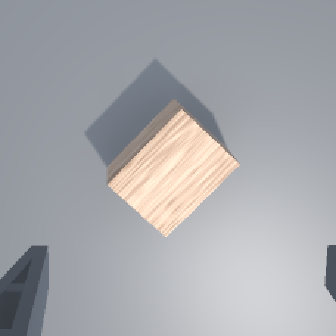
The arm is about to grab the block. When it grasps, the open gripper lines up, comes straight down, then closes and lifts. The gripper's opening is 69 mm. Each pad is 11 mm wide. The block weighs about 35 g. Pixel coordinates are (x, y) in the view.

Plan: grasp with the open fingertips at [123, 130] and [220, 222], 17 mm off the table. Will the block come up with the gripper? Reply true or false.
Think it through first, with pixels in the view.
Way in: clear.
The fingers overlap it by 12 mm from their tips.
Width at the pads: 39 mm
Once gripped, the pads press on it head-on.
Weight: about 35 g
Center of mass: [170, 165], 3 mm horizontally from the middle of where it's gripped
The pads can hold that.
Answer: true
